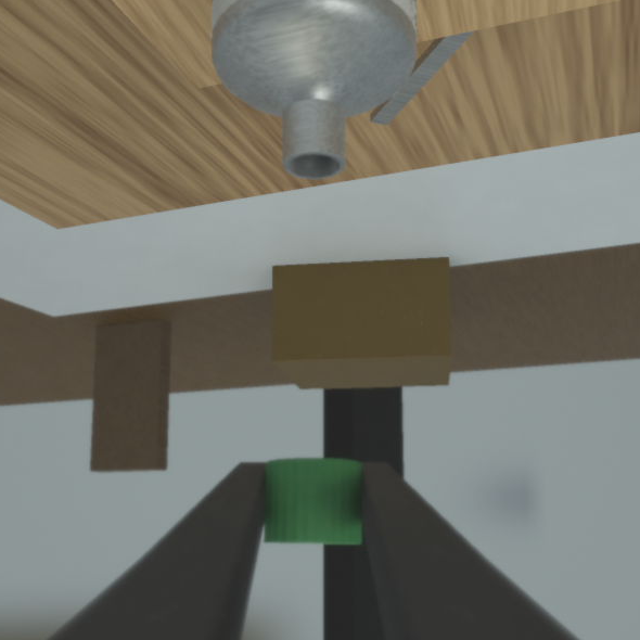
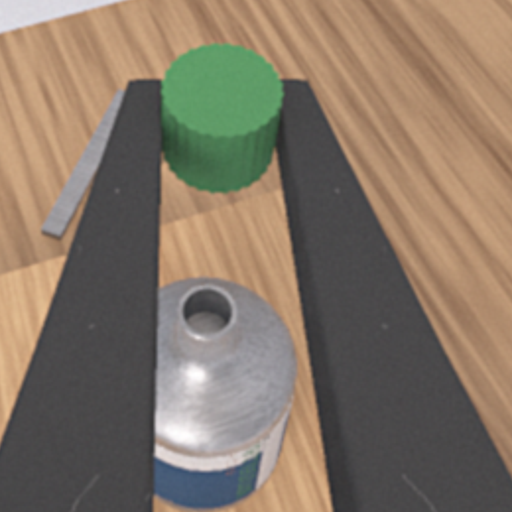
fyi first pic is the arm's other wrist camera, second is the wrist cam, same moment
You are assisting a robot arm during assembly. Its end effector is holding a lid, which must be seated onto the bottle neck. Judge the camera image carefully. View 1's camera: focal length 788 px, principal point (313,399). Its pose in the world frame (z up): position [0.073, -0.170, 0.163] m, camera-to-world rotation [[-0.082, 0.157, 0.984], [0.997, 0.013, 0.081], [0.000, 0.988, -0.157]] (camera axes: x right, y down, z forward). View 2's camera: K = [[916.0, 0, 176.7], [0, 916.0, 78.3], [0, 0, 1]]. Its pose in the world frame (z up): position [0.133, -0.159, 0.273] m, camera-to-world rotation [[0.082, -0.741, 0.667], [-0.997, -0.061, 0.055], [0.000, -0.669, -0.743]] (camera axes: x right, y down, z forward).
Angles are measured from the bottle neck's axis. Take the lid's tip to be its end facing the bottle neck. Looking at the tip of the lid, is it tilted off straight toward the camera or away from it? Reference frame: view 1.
Away
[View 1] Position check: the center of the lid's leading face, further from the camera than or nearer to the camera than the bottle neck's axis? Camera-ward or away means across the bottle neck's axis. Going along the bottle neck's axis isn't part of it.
Nearer
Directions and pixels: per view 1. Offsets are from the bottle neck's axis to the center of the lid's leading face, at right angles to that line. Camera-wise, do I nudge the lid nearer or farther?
farther
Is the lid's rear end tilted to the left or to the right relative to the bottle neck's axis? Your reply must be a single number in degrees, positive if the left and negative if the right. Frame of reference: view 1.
1
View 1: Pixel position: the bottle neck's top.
(314,166)
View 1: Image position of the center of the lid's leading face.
(313,463)
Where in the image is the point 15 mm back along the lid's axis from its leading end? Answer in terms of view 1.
(312,540)
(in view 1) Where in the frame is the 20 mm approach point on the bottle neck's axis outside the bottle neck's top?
(314,256)
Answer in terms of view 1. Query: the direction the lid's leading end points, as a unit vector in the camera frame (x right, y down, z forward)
[0.01, -0.98, 0.19]
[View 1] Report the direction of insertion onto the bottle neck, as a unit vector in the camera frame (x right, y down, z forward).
[0.00, -0.99, 0.16]
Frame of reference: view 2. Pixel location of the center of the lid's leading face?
(217,146)
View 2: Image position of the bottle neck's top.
(207,311)
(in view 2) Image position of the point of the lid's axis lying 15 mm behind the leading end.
(222,89)
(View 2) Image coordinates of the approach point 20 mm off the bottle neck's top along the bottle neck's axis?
(209,264)
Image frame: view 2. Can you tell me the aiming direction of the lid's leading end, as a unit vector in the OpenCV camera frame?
[-0.01, 0.64, 0.77]
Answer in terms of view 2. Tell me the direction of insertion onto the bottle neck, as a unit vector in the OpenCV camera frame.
[0.00, 0.67, 0.74]
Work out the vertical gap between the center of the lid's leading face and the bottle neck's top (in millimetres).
64 mm
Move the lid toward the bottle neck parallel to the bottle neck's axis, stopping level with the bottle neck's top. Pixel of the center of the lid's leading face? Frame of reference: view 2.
(208,324)
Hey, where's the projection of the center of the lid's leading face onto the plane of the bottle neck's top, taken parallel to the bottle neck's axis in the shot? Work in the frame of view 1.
(313,159)
